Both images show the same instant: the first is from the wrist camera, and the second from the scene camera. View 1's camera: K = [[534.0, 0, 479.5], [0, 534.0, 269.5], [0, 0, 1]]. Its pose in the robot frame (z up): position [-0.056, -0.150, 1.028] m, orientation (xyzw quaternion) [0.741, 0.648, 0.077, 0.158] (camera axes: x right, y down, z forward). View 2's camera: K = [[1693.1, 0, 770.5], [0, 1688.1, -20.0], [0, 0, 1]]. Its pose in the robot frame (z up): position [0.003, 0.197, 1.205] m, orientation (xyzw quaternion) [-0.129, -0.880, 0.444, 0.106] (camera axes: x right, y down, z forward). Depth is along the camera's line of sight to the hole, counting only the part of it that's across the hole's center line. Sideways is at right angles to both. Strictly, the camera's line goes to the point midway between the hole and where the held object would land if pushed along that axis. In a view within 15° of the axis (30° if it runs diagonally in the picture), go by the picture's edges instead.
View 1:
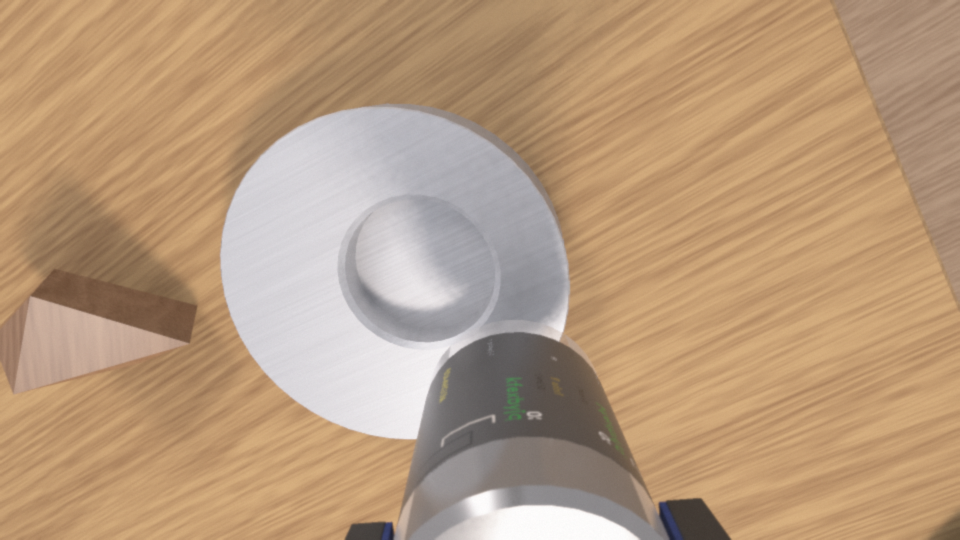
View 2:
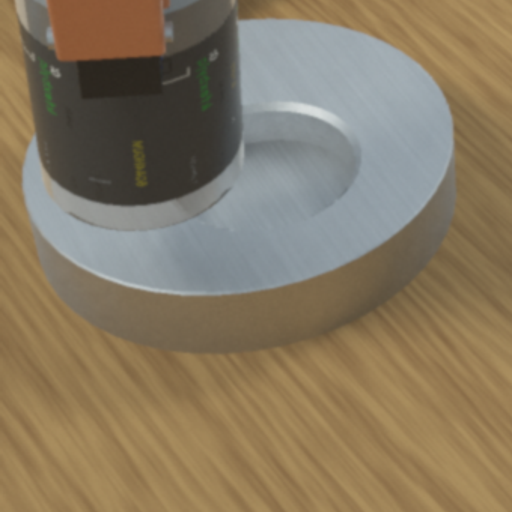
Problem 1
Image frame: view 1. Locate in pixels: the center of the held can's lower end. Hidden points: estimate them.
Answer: (513, 397)
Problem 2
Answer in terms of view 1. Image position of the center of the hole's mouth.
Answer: (418, 276)
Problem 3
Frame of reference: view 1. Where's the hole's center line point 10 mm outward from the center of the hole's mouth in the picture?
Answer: (411, 286)
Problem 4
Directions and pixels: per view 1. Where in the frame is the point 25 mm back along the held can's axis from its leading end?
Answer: (518, 446)
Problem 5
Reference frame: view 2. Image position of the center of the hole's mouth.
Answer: (263, 163)
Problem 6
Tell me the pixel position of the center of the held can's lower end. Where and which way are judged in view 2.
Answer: (145, 164)
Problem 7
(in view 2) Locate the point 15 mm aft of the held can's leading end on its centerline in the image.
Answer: (141, 124)
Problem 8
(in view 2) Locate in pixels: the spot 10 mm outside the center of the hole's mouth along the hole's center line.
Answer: (259, 137)
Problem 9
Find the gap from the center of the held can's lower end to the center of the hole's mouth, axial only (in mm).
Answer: 32.4
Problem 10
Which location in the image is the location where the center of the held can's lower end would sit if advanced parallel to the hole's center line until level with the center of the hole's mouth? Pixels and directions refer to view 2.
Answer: (161, 252)
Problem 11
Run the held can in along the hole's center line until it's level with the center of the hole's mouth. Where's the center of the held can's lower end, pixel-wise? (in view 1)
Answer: (516, 345)
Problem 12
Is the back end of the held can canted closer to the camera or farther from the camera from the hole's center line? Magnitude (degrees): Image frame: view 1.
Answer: 5° closer
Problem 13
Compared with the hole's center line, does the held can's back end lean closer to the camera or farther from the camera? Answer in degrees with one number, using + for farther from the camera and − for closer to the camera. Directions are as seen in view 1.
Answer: -5
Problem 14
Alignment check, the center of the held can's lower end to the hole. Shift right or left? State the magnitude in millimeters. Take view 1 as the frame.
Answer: 39.3 mm left
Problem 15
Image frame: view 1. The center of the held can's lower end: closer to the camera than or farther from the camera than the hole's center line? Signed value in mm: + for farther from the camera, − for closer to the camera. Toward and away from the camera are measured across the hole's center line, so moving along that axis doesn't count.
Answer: 15.7
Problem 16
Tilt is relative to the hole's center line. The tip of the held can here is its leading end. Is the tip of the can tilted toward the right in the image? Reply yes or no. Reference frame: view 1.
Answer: no
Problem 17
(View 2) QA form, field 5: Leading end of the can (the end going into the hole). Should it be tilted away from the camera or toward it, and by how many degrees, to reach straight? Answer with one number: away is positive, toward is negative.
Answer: -5°
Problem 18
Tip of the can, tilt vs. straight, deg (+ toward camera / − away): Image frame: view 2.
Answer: -5°
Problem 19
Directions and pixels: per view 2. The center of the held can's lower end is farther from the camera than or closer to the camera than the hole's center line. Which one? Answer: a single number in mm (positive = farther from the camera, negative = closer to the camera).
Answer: -29.0
